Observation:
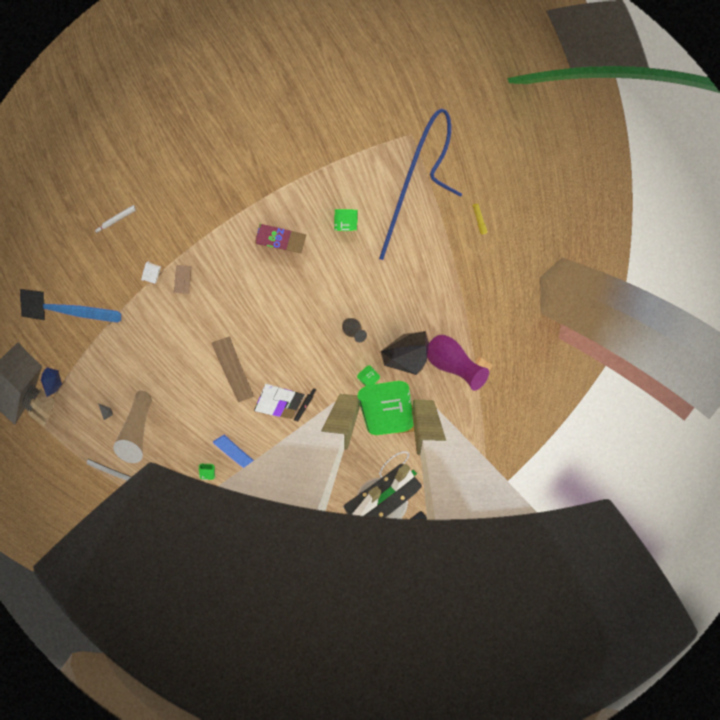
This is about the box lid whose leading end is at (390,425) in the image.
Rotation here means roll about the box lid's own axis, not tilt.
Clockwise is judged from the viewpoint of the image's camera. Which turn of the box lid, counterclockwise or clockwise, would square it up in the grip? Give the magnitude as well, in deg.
Clockwise, 4 degrees
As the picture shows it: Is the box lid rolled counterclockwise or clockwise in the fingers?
Counterclockwise
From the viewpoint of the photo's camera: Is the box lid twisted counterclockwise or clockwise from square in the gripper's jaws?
Counterclockwise
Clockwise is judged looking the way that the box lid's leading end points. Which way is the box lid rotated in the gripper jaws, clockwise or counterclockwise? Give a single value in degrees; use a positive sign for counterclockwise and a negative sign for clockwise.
4
